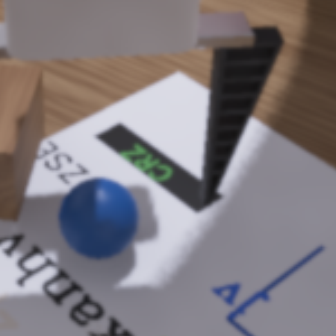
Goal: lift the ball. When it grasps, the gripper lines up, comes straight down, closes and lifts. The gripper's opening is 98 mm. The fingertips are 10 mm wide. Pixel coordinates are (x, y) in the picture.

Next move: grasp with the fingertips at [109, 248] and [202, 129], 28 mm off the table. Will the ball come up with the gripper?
No
